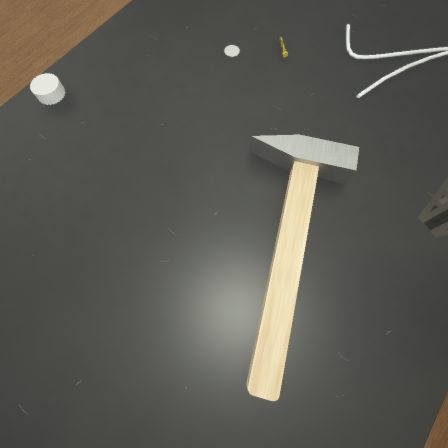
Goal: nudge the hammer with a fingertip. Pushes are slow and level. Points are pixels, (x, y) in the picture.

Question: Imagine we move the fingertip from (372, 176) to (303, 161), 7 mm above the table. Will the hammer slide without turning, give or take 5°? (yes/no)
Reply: no
